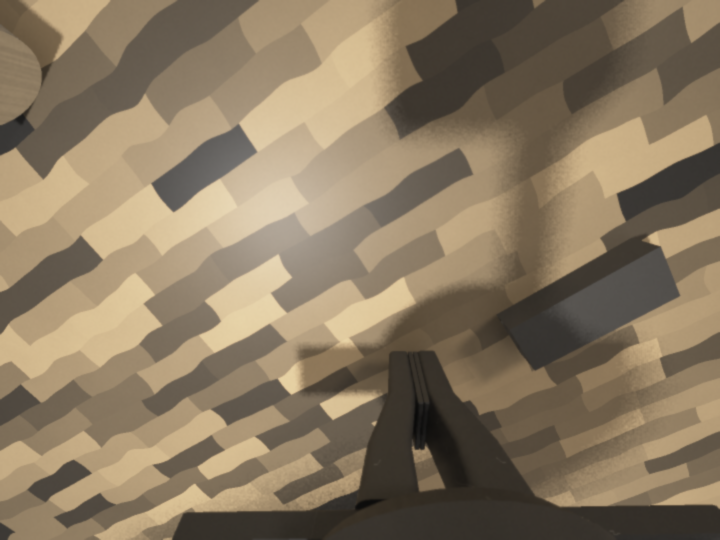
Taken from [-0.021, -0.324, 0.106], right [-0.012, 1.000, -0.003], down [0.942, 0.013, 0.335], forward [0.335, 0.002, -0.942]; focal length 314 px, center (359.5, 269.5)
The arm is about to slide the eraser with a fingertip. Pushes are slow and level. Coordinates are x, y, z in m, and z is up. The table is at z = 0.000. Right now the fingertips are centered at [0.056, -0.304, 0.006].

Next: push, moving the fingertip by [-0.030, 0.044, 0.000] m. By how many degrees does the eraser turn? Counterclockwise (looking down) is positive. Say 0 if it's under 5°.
-21

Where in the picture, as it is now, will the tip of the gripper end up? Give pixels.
[542, 304]

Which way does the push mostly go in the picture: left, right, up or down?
right

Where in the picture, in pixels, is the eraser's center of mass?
[582, 305]

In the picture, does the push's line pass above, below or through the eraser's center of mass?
Above it

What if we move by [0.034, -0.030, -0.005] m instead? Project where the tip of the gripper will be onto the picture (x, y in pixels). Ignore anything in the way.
[333, 429]

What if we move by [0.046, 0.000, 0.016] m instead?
[409, 501]
